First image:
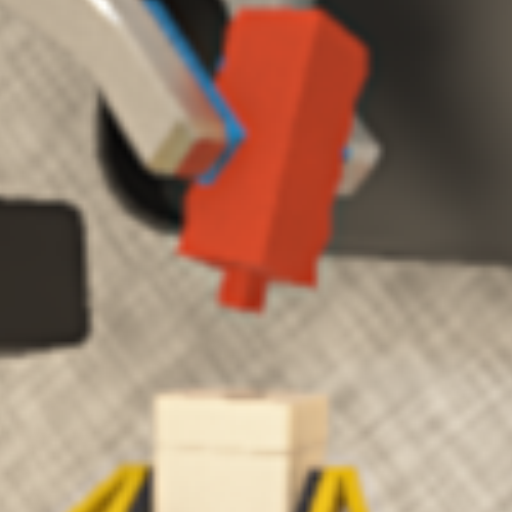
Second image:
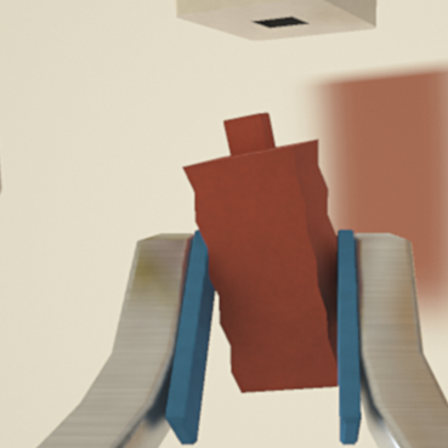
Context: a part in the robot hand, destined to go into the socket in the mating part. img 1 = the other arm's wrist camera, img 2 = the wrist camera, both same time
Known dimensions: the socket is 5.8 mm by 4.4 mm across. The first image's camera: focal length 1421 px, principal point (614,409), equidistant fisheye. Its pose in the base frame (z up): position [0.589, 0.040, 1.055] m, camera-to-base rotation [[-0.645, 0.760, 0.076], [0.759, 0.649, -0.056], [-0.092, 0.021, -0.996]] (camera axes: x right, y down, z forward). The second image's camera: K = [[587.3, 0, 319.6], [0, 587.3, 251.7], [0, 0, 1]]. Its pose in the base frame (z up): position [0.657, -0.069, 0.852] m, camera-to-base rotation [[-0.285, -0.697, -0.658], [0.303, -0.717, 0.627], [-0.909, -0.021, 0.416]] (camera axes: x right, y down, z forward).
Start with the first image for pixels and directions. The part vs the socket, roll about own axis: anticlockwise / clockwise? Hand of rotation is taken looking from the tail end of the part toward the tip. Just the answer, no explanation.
clockwise

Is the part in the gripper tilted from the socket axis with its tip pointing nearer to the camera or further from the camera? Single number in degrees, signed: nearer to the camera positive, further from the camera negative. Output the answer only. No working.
+6

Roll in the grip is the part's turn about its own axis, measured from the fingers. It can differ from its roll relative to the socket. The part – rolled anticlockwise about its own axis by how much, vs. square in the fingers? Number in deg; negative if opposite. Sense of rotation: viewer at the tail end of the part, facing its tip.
+14

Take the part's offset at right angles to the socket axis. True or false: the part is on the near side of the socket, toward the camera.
True

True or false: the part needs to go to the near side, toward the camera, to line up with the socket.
False

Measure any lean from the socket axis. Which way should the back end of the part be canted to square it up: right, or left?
It should be canted left.

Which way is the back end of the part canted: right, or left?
It's canted right.

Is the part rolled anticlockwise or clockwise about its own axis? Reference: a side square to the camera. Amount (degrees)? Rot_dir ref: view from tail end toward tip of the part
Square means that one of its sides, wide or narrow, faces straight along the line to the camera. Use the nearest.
Unclear from this view: probably between 56° clockwise and 2° anticlockwise. A closer look or another angle would help.
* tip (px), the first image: (239,309)
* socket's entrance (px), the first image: (244,395)
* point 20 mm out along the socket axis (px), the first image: (251,235)
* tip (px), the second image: (246,116)
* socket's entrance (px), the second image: (280,22)
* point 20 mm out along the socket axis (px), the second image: (282,188)
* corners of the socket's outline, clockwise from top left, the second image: (250,21), (292,16), (310,23), (269,28)
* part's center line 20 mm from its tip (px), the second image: (277,263)
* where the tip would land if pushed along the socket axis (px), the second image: (244,28)
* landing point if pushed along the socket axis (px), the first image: (236,398)
